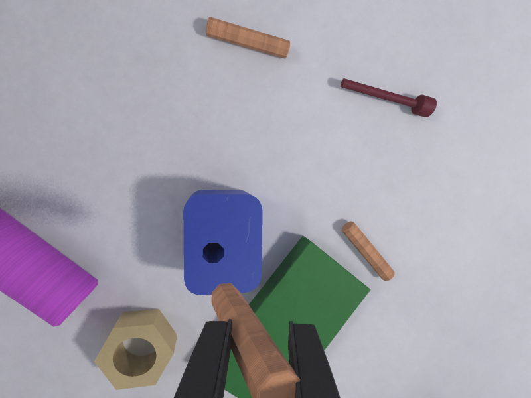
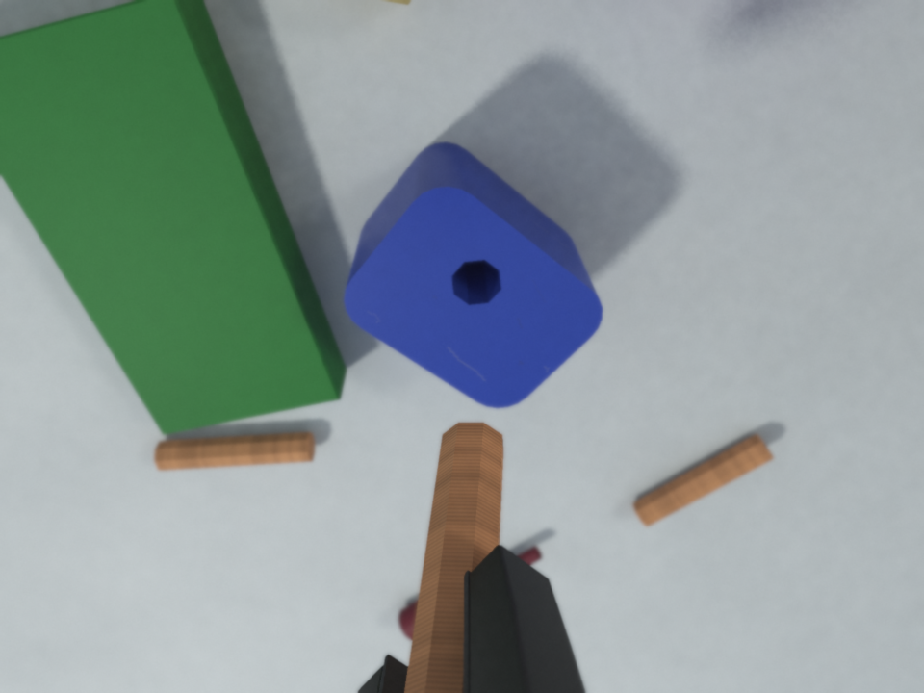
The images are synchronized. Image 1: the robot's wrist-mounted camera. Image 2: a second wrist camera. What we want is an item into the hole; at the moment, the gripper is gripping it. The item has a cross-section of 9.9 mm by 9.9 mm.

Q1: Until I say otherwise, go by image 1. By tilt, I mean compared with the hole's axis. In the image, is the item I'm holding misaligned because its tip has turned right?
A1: No
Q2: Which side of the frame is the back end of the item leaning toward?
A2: Right
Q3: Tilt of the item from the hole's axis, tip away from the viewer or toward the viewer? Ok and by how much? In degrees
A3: 1 degree toward
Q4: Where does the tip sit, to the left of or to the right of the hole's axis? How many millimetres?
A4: 3.4 mm right
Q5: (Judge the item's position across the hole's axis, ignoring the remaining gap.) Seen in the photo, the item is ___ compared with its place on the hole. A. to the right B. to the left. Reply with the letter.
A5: A
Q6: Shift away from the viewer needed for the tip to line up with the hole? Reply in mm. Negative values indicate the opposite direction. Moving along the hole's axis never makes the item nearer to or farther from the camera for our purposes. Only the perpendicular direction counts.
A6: -1.6
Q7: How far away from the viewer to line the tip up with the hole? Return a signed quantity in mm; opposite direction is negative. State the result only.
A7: -1.6
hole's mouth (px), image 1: (213, 253)
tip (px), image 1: (224, 295)
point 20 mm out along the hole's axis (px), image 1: (213, 264)
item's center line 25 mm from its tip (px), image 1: (243, 330)
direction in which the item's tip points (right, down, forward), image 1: [-0.35, -0.10, 0.93]
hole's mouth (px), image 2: (476, 282)
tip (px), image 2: (473, 441)
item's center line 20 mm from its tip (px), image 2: (463, 548)
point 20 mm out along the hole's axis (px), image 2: (481, 326)
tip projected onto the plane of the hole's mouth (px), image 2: (462, 290)
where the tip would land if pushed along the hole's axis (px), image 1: (219, 255)
